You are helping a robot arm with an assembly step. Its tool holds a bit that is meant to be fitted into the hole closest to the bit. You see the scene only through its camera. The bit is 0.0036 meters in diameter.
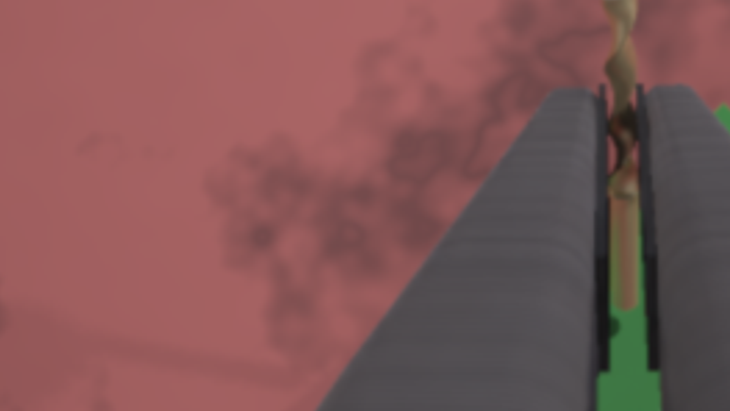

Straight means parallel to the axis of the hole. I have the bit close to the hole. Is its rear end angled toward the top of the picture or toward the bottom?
Top
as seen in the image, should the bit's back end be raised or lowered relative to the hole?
it should be lowered.
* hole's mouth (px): (607, 326)
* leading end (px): (625, 300)
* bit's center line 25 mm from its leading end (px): (622, 180)
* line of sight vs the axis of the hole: 12 deg
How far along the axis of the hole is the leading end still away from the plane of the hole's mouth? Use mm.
Unclear when looking along the axis: about 9 to 26 mm. A look from the side would help.
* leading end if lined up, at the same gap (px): (601, 305)
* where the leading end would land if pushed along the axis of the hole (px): (628, 322)
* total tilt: 21 deg
